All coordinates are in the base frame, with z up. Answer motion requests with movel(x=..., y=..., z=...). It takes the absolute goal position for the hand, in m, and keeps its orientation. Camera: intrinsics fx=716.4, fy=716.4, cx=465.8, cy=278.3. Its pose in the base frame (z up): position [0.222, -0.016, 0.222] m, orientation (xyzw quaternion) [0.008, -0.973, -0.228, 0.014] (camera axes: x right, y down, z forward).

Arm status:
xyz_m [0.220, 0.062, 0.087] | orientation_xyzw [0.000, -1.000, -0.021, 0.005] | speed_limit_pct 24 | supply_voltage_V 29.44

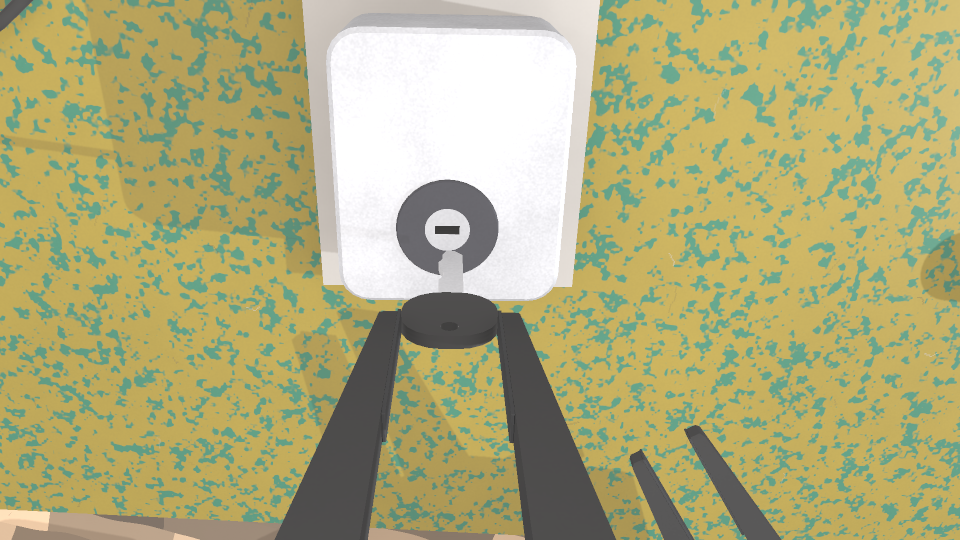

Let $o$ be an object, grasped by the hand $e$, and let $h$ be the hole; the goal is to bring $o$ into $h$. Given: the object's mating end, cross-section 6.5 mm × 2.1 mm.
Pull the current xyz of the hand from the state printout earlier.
[0.220, 0.062, 0.087]
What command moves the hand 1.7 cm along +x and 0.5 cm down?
movel(x=0.237, y=0.062, z=0.082)
